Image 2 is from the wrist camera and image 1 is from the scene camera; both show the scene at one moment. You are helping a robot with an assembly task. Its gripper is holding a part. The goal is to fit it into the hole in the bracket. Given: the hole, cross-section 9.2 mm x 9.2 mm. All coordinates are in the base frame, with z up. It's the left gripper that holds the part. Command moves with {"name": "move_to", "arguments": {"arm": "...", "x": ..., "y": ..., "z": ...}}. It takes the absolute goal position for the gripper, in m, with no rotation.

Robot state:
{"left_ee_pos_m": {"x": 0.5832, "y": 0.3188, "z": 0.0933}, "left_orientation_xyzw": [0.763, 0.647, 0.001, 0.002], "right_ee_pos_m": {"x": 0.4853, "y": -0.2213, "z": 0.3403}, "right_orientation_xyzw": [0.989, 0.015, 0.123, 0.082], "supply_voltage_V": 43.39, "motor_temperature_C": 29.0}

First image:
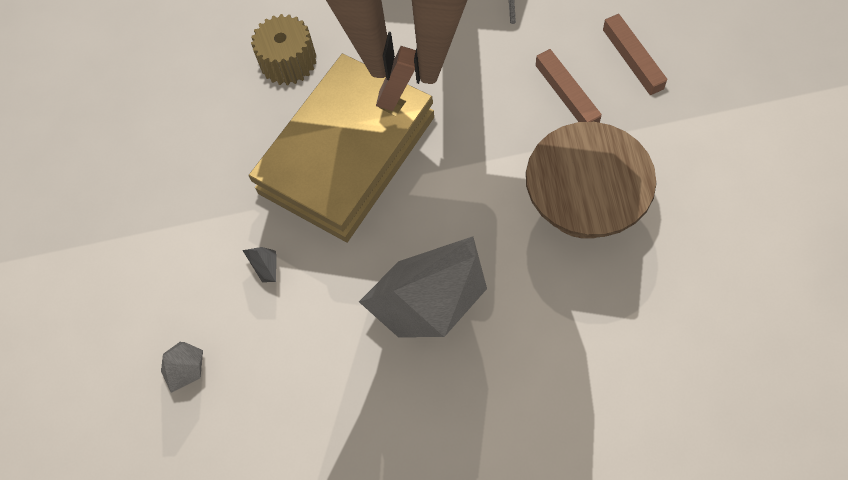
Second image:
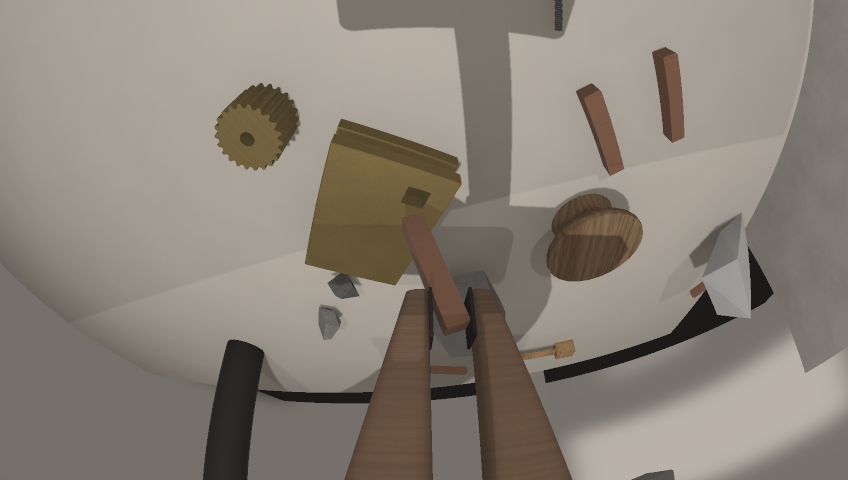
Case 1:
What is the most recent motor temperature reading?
29.0 C
